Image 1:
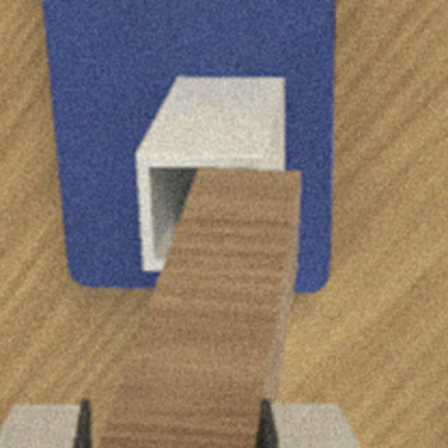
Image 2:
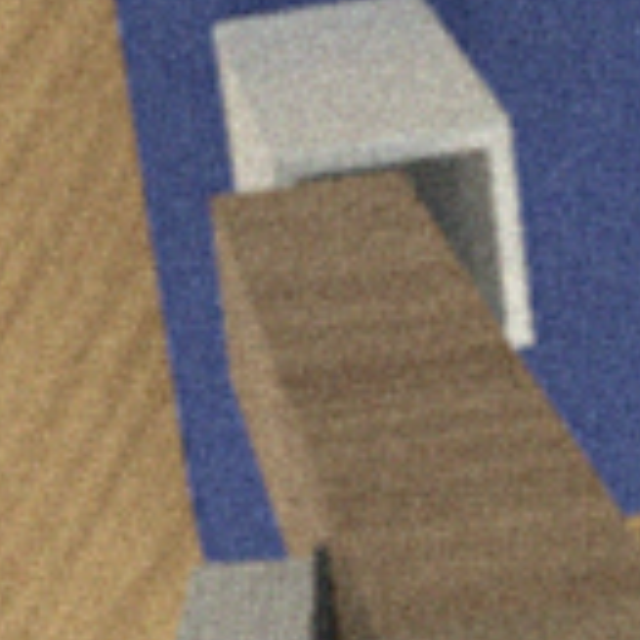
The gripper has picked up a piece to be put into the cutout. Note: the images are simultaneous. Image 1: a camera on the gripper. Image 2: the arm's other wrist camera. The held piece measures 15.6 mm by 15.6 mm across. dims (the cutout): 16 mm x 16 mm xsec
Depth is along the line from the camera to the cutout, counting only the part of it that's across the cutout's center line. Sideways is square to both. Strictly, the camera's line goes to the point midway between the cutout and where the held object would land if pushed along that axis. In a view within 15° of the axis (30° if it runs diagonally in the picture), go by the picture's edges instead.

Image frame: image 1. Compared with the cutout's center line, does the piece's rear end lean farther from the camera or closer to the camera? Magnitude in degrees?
3 degrees farther

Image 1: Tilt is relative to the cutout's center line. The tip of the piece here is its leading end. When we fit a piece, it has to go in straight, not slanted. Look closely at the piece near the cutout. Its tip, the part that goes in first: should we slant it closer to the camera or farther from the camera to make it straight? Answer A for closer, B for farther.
B

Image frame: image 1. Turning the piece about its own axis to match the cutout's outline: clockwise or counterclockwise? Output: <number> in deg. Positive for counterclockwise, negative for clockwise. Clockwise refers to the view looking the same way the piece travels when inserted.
2

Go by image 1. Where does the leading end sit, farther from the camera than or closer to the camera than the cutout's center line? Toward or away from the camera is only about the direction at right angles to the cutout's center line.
Closer

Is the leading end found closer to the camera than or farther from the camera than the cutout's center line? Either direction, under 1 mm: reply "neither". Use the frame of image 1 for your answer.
Closer
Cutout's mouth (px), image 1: (201, 215)
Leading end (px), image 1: (248, 215)
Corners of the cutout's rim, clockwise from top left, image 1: (148, 166), (251, 167), (253, 263), (153, 261)
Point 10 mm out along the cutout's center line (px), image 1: (192, 240)
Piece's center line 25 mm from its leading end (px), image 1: (230, 292)
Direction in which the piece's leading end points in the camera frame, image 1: [0.15, -0.50, 0.85]
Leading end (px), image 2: (314, 274)
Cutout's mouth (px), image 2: (403, 253)
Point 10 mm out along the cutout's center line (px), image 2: (425, 296)
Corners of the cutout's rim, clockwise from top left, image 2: (295, 177), (488, 145), (509, 327), (320, 359)
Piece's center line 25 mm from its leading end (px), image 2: (363, 378)
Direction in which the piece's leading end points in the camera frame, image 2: [-0.09, -0.24, 0.97]
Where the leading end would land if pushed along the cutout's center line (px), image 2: (314, 272)
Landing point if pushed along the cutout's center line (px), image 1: (249, 214)
